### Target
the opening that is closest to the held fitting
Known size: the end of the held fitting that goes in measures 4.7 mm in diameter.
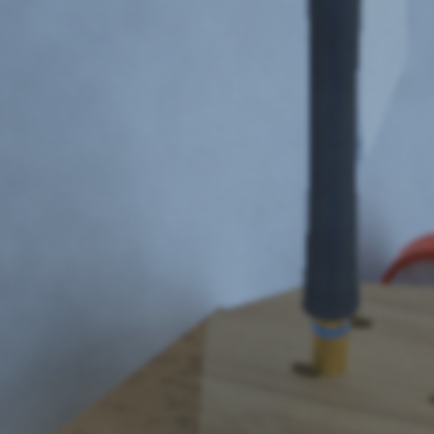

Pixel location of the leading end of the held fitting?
(330, 366)
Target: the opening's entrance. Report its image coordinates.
(310, 369)
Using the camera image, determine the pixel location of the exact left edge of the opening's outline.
(291, 367)
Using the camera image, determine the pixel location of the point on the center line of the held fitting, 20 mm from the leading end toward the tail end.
(331, 228)
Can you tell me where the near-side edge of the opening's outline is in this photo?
(309, 377)
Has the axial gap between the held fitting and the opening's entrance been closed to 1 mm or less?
yes
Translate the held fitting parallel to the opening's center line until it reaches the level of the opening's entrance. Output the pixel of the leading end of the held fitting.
(329, 371)
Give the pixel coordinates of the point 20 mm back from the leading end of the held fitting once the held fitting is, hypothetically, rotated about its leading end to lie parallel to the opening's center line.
(346, 210)
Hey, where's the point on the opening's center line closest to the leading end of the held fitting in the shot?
(311, 363)
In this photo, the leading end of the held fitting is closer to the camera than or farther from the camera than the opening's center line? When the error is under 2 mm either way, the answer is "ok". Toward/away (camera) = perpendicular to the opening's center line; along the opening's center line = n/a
ok
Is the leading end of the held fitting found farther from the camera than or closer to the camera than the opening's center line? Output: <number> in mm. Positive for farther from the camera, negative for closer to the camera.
-0.4
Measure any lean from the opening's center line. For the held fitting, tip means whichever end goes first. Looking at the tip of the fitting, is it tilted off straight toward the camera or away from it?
Away
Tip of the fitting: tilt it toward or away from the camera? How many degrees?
Toward, 14.9°
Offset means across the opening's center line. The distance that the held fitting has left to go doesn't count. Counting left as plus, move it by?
2.5 mm
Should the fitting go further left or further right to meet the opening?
left
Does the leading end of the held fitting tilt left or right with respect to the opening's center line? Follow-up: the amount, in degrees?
4.3° right
